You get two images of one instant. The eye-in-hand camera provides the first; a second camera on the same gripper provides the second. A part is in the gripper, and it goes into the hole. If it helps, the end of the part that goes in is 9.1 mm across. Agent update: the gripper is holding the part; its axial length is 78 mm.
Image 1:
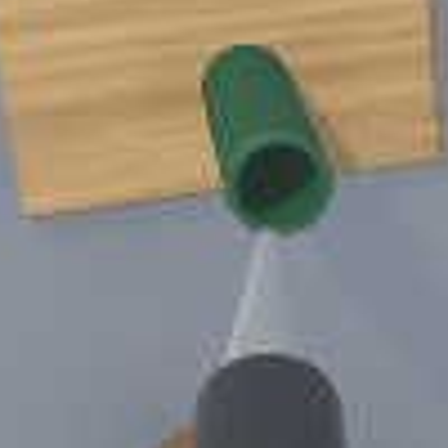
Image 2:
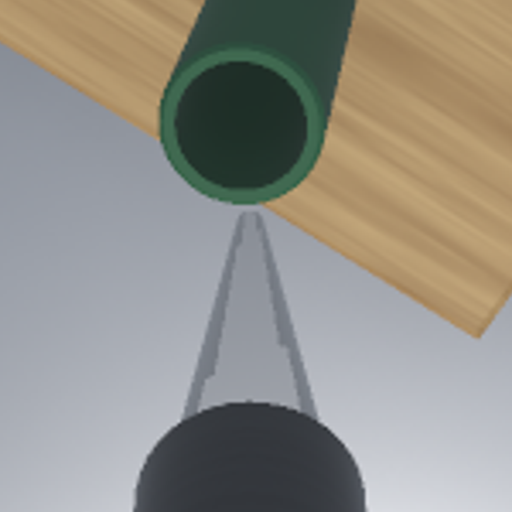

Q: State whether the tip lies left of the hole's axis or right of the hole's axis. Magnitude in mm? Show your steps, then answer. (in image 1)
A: Tip at [268, 237], hole at [279, 185]
Gap along the axis ≈ 15.9 mm
Pushed straight in, it lands at [254, 187]
Its miss has a component of 24.4 px left
Scale that way ≈ 9.13 px/mm
Offset = 24.4 / 9.13 = 2.7 mm
Answer: left, 2.7 mm

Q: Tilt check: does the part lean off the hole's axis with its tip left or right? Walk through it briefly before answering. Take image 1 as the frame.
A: Tip at [268, 237]
30 mm back along its center line: [268, 370]
If it were straight, that would be at [304, 360]
The difference has a component of 37.5 px left
At about 11.93 px/mm, that's 37.5 / 11.93 = 3.1 mm
Its back end leans asin(3.1 / 30) = 6° that way, so its tip points right
Answer: right
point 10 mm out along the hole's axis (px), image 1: [289, 215]
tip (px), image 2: [250, 223]
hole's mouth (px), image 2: [241, 126]
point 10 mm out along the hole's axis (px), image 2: [226, 170]
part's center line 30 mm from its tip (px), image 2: [250, 428]
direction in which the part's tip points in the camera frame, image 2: [0.00, -0.46, 0.89]
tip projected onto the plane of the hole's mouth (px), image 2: [272, 149]

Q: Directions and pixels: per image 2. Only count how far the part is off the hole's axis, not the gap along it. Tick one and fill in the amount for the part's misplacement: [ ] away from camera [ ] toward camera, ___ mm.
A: Away from camera, 0.9 mm

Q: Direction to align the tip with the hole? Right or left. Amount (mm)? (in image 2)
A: left, 2.6 mm

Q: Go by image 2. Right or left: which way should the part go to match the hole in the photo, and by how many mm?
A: Left, 2.6 mm
